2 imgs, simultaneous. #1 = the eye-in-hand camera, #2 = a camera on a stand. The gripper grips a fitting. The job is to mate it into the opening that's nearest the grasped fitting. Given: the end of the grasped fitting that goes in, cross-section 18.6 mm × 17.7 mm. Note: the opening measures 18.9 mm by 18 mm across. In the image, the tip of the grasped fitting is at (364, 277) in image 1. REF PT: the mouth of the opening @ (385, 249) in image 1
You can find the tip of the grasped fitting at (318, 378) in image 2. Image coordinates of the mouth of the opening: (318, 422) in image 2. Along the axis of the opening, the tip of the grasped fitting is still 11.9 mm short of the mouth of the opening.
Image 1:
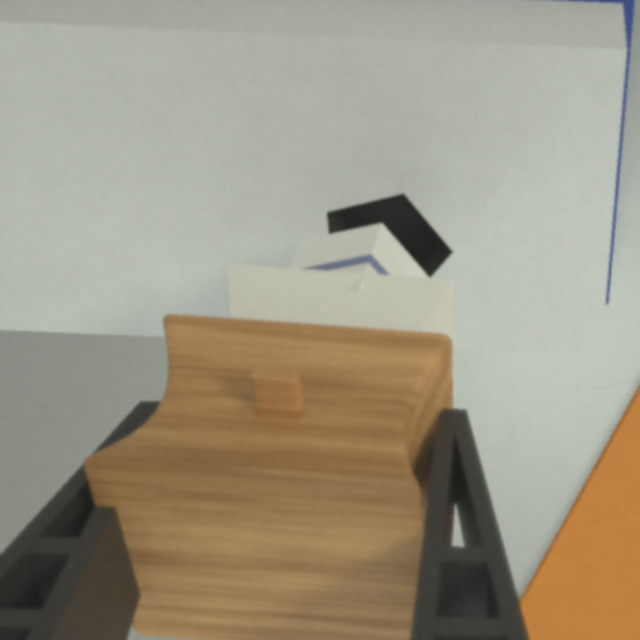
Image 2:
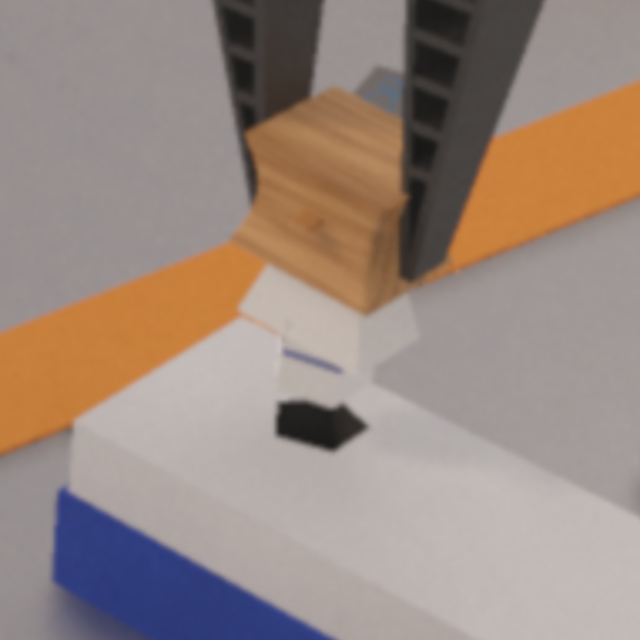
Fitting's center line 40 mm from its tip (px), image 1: (290, 491)
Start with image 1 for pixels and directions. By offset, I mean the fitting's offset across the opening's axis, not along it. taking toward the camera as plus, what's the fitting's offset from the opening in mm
+2.7 mm
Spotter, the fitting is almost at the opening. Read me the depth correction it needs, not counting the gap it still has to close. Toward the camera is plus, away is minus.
-2.7 mm
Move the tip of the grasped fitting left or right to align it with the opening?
Right
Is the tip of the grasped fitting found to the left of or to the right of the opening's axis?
Left
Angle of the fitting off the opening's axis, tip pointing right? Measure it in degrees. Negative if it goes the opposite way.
+2
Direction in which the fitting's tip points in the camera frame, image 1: [0.07, -0.61, 0.79]
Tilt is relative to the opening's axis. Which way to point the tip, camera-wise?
Away from the camera.
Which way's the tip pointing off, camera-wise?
Toward the camera.
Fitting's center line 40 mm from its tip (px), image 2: (351, 194)
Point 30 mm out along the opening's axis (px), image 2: (333, 286)
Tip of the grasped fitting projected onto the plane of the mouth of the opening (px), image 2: (312, 431)
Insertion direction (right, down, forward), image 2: [-0.05, 0.83, 0.56]
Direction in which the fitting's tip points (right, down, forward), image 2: [-0.10, 0.81, 0.57]
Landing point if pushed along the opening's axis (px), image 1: (376, 230)
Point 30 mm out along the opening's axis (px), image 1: (352, 379)
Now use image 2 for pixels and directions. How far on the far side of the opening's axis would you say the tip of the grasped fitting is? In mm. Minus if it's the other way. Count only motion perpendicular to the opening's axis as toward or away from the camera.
-3.2
